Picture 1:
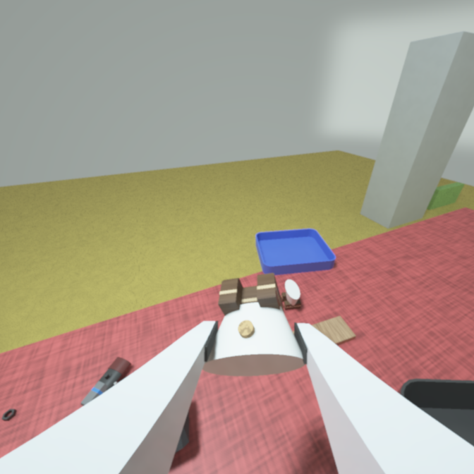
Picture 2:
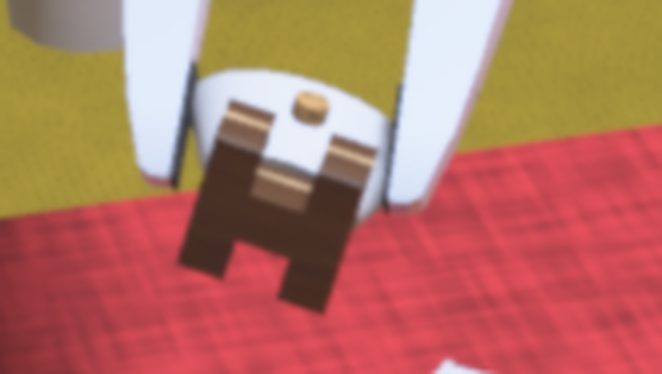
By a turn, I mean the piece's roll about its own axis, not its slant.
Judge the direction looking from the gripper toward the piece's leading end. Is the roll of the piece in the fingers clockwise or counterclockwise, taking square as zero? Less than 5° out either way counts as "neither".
counterclockwise
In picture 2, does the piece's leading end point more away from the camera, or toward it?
toward
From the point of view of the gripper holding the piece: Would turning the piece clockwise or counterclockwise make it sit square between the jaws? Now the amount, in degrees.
clockwise, 14°
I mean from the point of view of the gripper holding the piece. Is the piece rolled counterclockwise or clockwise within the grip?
counterclockwise
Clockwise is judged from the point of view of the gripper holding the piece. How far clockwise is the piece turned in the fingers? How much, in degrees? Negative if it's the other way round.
-14
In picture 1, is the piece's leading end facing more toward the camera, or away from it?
away
